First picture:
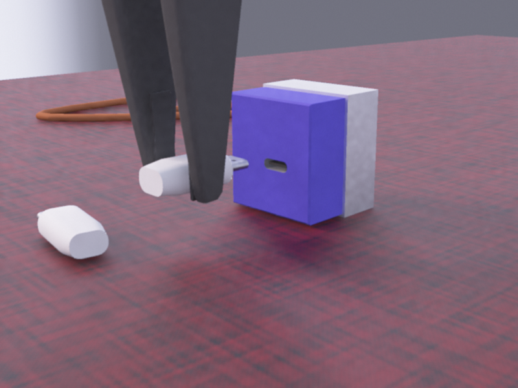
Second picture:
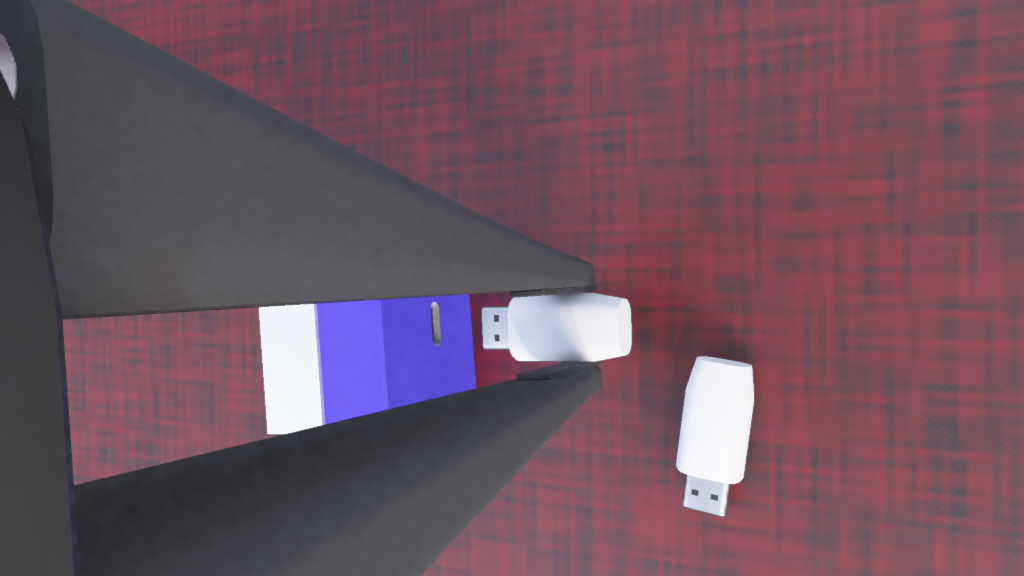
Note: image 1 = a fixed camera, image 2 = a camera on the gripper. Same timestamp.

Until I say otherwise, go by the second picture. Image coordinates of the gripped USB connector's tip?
(484, 328)
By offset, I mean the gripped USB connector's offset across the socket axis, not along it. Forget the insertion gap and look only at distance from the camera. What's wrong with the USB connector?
Too close to the camera.
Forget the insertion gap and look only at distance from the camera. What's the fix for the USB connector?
Move it away from the camera.
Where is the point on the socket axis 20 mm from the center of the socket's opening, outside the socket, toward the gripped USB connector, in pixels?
(525, 318)
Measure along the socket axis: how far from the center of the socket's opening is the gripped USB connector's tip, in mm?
12.8 mm
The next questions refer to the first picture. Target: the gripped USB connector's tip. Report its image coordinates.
(238, 161)
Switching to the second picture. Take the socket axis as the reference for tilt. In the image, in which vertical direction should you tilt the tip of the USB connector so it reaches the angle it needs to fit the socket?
Down
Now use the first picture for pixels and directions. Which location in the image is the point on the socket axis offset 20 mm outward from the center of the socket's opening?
(222, 179)
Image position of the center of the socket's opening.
(275, 165)
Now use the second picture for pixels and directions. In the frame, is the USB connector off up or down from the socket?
down
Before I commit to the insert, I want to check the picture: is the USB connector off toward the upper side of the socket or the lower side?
It's off toward the lower side in the picture.
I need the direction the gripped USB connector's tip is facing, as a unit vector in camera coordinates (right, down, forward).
[-0.89, 0.03, 0.46]
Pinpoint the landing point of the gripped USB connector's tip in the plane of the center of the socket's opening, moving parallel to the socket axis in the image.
(427, 331)
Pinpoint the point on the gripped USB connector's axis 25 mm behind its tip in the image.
(608, 327)
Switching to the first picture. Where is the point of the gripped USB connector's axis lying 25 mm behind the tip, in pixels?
(161, 179)
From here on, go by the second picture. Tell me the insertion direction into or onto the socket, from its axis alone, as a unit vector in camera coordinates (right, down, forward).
[-0.89, 0.07, 0.46]
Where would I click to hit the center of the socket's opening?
(435, 324)
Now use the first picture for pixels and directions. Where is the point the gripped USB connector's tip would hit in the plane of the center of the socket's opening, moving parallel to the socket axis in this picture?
(272, 153)
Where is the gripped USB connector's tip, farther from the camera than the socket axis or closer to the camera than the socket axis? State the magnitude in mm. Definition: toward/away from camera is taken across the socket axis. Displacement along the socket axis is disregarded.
farther, 0.1 mm
